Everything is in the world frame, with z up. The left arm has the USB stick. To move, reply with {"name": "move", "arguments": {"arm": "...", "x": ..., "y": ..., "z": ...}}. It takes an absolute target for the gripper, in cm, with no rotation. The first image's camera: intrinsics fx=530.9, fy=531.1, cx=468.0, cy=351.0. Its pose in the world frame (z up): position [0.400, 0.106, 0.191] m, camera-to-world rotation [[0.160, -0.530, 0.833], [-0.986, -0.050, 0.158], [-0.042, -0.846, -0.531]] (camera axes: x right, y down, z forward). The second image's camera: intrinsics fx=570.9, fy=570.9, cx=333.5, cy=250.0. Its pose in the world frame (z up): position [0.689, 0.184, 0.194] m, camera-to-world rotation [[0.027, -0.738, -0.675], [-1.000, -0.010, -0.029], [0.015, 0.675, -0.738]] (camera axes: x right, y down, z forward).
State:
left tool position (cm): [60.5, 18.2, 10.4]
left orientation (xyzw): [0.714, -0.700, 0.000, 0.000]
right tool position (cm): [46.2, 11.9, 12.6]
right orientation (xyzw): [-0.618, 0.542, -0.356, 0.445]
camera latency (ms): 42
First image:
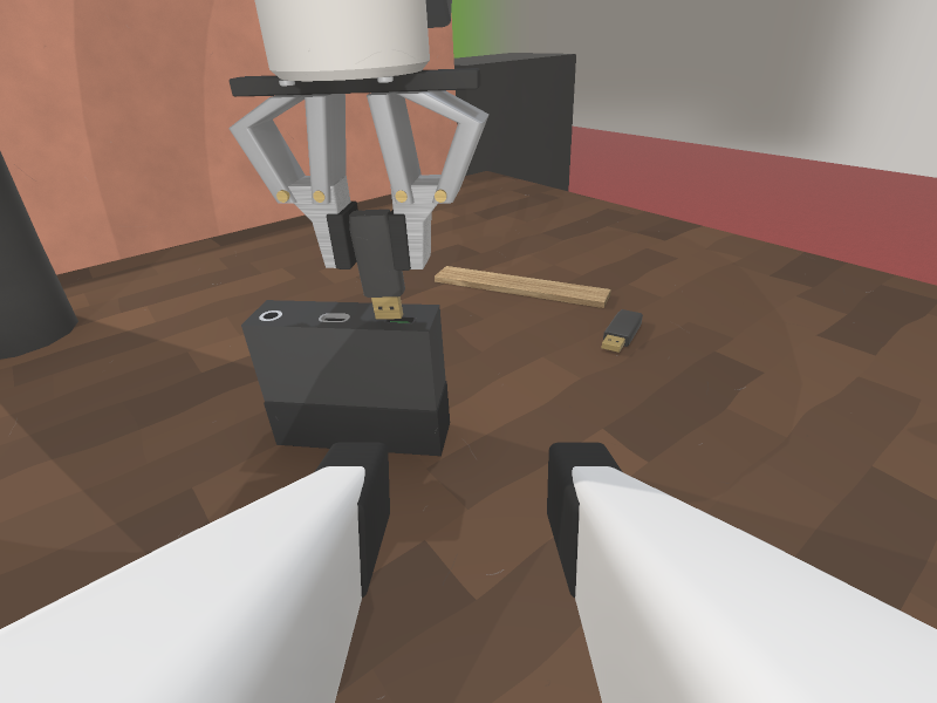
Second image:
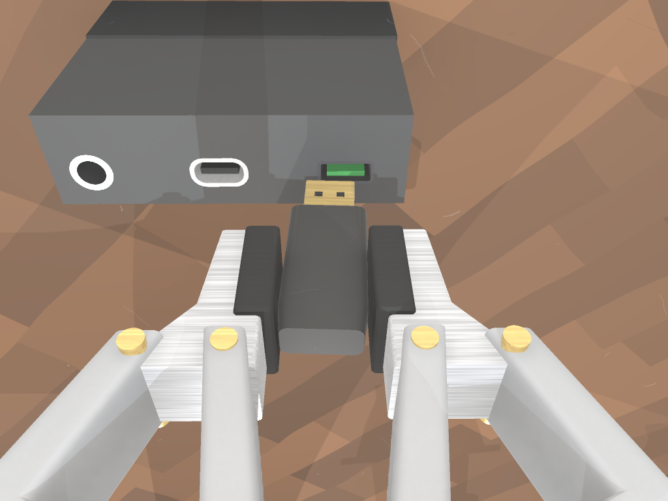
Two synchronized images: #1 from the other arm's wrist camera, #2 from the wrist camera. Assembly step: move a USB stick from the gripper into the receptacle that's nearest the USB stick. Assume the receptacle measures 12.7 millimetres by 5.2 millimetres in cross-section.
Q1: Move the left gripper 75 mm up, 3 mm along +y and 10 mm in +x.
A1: {"name": "move", "arguments": {"arm": "left", "x": 61.5, "y": 18.5, "z": 17.9}}
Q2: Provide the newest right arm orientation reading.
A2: [-0.618, 0.542, -0.356, 0.445]
